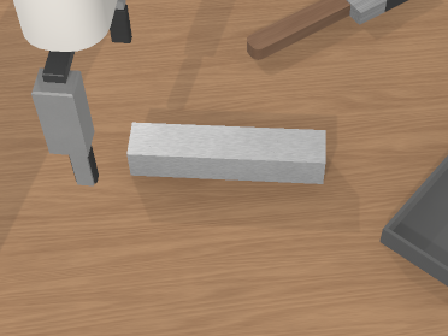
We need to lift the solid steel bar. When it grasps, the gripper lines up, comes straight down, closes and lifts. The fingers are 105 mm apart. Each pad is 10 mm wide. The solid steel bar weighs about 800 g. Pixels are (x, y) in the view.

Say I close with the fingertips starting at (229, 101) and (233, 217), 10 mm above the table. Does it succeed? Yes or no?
Yes
